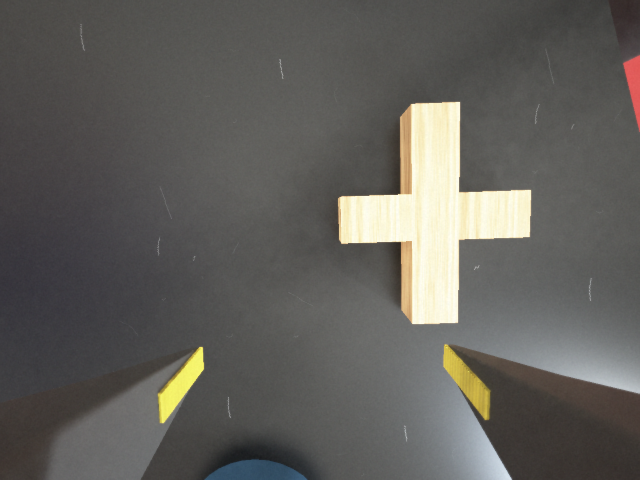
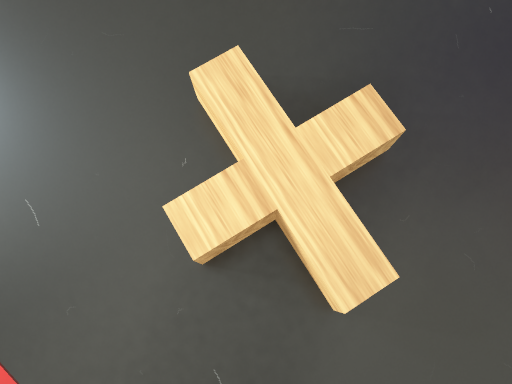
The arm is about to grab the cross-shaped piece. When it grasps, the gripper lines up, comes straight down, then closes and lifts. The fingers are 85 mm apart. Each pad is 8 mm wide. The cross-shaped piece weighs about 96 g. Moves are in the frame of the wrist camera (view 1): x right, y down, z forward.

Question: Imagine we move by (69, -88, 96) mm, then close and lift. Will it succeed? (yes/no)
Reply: yes

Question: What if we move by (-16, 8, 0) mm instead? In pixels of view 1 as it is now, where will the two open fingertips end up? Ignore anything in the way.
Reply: (158, 380) and (398, 378)

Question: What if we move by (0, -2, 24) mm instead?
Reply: (224, 331) and (420, 328)

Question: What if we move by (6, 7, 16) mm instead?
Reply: (233, 360) and (443, 358)

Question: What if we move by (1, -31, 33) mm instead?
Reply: (233, 263) and (417, 260)

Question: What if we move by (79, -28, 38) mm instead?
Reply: (398, 269) and (576, 267)

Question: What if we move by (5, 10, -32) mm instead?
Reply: (175, 446) and (517, 443)

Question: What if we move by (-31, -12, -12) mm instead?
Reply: (88, 335) and (358, 332)
